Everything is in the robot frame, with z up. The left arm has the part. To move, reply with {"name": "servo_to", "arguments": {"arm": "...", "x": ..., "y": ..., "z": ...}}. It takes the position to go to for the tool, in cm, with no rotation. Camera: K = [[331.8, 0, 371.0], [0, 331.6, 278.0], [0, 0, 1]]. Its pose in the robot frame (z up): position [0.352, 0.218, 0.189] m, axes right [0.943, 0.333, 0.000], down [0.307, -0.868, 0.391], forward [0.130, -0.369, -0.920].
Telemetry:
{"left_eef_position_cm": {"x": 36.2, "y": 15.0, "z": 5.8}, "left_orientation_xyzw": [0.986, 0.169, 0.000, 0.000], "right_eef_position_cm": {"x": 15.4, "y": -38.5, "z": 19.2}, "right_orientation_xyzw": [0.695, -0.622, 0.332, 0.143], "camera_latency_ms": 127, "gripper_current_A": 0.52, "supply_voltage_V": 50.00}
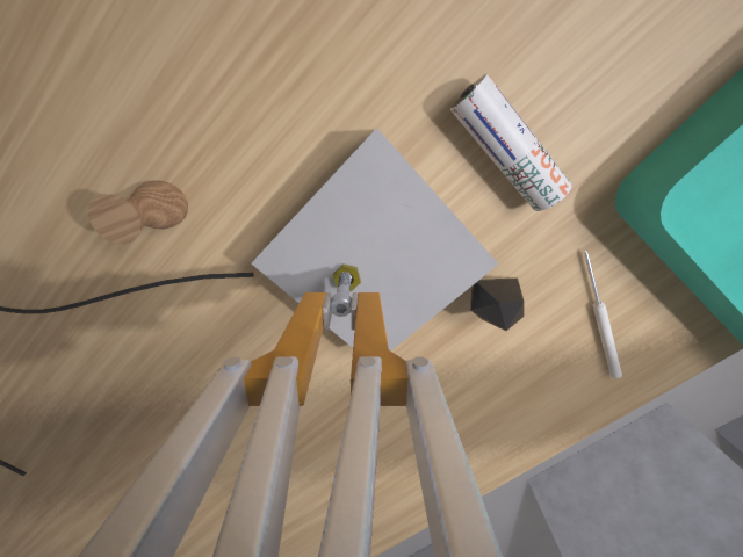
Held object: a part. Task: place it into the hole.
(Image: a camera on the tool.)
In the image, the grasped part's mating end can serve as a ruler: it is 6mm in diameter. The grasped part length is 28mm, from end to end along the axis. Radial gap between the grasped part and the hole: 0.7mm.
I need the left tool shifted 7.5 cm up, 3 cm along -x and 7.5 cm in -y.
{"name": "servo_to", "arguments": {"arm": "left", "x": 33.2, "y": 7.5, "z": 13.3}}
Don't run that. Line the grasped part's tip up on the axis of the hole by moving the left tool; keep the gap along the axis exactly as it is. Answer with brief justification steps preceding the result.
Now at {"x": 36.2, "y": 15.0, "z": 5.8}
Move by {"x": 0.2, "y": -0.4, "z": 0.0}
x: 36.2 + 0.2 = 36.4
y: 15.0 - 0.4 = 14.6
z: 5.8 + 0.0 = 5.8
Answer: {"name": "servo_to", "arguments": {"arm": "left", "x": 36.4, "y": 14.6, "z": 5.8}}
